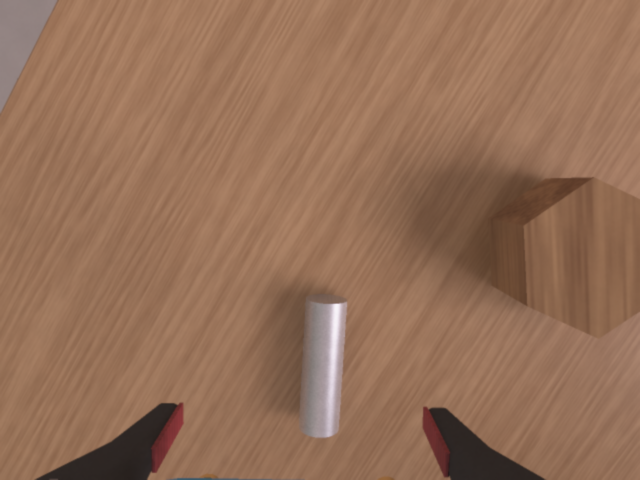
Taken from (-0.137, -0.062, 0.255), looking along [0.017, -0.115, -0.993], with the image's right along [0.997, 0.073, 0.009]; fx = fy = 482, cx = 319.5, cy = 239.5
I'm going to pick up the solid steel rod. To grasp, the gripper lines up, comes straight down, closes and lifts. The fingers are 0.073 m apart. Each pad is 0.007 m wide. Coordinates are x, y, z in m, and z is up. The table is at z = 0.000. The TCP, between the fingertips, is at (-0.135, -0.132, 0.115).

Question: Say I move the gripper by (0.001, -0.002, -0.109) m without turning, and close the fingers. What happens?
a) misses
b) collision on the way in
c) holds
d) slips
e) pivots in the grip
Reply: c
